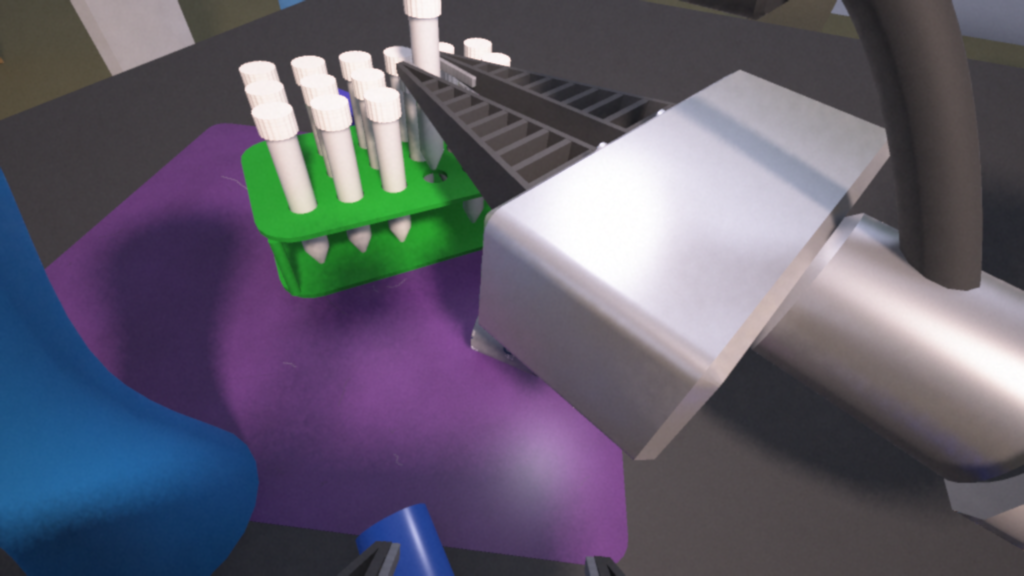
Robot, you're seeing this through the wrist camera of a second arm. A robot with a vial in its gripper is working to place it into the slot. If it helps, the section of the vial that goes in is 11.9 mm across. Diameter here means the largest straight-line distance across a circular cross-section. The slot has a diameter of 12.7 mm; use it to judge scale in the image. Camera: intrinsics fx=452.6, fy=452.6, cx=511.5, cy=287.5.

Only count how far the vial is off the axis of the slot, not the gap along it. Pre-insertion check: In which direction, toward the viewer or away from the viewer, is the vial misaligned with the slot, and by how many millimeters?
Away from the viewer, 7.1 mm
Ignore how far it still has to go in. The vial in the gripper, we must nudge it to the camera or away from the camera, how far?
To the camera, 7.1 mm.
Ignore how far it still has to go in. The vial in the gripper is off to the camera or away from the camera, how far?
Away from the camera, 7.1 mm.
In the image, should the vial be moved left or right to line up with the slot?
Right
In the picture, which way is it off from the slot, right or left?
left
